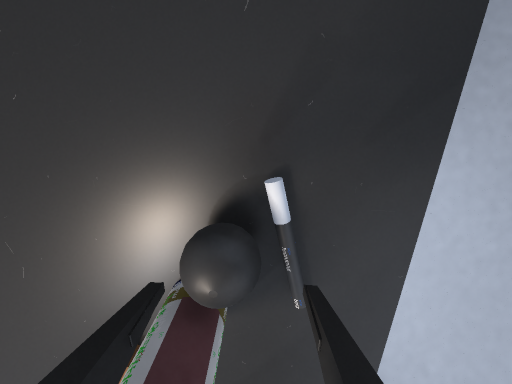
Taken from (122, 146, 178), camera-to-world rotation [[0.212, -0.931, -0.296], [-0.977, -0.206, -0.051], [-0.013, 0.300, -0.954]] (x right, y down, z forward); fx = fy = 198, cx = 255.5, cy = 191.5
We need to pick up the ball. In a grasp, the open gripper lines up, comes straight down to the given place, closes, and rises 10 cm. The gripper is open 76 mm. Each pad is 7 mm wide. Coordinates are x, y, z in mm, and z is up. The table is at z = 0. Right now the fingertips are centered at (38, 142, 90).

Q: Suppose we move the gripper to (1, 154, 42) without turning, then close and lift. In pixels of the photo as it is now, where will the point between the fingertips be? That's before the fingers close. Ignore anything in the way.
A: (217, 277)

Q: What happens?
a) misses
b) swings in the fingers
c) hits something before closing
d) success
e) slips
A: d

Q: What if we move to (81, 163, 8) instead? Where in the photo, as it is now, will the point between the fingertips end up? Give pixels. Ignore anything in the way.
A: (230, 172)

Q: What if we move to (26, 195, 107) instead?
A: (113, 315)

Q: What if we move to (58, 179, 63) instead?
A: (186, 220)

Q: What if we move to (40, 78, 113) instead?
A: (367, 348)

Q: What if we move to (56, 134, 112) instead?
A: (253, 297)

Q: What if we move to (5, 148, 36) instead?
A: (227, 269)

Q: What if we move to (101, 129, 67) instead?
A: (280, 174)

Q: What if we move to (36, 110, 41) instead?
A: (279, 249)
